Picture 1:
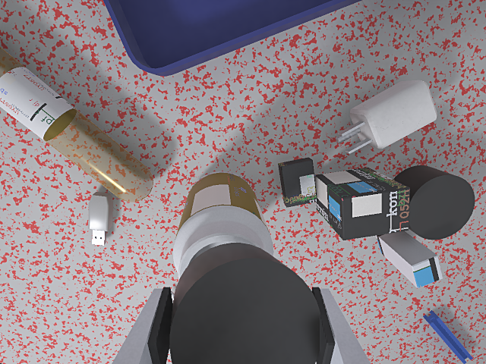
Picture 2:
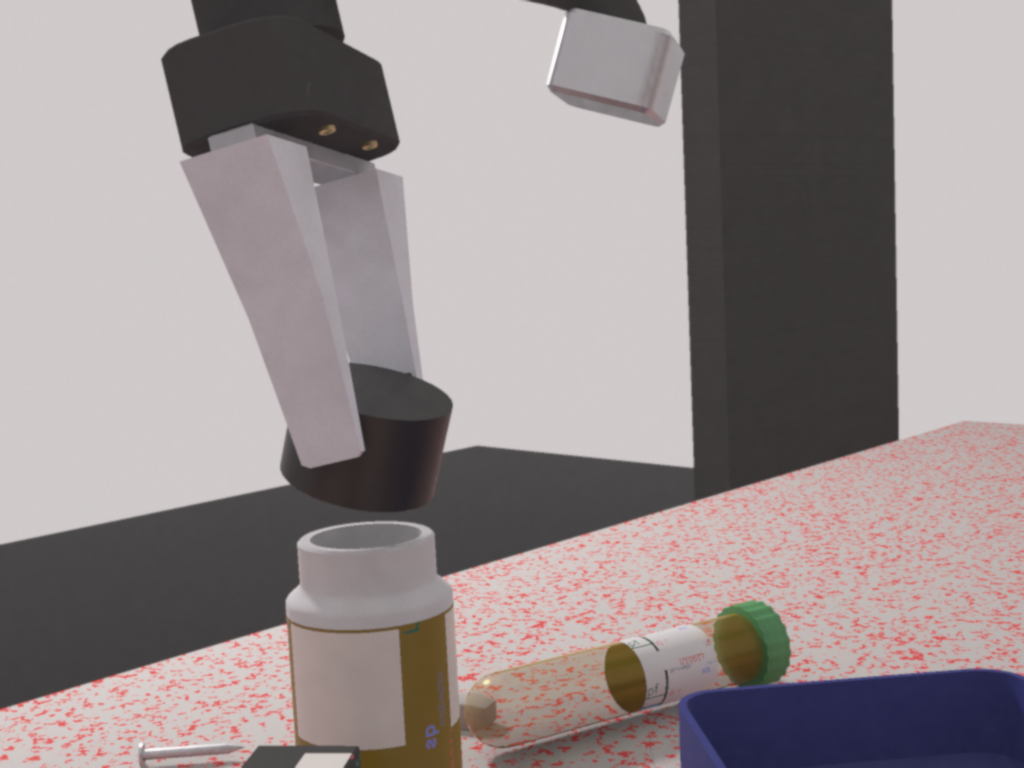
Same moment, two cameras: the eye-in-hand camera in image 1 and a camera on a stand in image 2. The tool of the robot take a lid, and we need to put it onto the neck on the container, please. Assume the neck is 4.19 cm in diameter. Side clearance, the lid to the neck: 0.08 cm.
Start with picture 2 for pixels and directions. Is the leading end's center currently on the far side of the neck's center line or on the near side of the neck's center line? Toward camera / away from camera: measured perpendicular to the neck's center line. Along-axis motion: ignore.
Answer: Near side
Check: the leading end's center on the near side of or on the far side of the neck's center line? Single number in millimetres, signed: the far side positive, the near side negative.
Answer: -3
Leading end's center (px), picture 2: (357, 479)
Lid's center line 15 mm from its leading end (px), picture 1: (240, 317)
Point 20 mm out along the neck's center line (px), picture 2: (362, 471)
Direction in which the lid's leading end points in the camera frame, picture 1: [-0.18, 0.01, 0.98]
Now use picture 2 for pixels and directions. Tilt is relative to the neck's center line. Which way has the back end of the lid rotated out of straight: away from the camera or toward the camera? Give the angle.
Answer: Toward the camera, 13°
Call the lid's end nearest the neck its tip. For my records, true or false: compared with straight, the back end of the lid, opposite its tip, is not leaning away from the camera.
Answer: True
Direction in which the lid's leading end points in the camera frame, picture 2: [-0.22, 0.93, 0.29]
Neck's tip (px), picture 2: (366, 535)
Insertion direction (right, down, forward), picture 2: [0.05, 0.99, 0.11]
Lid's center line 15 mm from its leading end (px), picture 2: (366, 433)
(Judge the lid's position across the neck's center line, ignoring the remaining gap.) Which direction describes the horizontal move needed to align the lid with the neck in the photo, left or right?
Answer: Right
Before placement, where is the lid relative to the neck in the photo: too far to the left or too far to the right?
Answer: It's too far to the left.
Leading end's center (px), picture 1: (234, 302)
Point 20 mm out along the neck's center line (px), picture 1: (226, 304)
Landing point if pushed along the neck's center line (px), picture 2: (361, 538)
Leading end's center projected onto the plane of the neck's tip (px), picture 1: (231, 275)
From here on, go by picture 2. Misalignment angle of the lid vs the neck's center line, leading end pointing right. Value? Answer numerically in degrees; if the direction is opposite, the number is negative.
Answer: -14
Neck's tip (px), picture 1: (224, 275)
